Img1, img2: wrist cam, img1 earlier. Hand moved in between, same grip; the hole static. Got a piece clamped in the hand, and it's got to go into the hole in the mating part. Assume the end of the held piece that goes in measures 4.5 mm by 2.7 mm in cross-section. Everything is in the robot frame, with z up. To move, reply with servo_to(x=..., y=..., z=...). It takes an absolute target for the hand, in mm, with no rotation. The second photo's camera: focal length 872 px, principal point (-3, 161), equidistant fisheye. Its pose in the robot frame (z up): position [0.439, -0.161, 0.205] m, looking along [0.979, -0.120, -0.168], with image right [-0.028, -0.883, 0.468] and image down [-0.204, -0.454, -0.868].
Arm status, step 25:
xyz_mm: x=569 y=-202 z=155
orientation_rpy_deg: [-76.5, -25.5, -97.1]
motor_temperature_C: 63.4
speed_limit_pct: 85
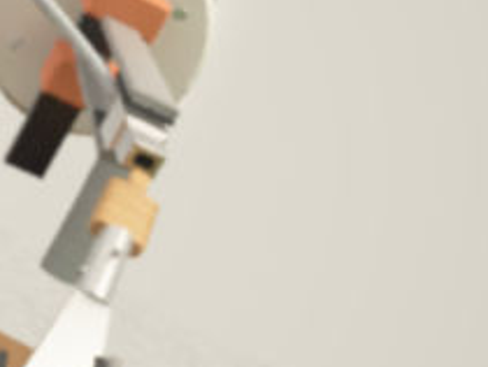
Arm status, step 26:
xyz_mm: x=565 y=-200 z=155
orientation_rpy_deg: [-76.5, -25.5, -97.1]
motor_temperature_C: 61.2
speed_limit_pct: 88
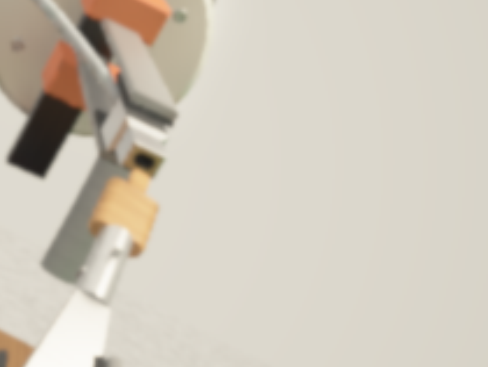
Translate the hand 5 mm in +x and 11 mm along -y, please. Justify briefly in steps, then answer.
Now at x=565 y=-200 z=155
Move by x=5 y=-11 z=0
x: 565 + 5 = 570
y: -200 - 11 = -211
z: 155 + 0 = 155
=> servo_to(x=570, y=-211, z=155)
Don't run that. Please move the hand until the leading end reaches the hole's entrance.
servo_to(x=574, y=-201, z=158)
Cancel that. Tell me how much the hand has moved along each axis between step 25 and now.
x=-4 y=2 z=0
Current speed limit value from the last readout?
88%
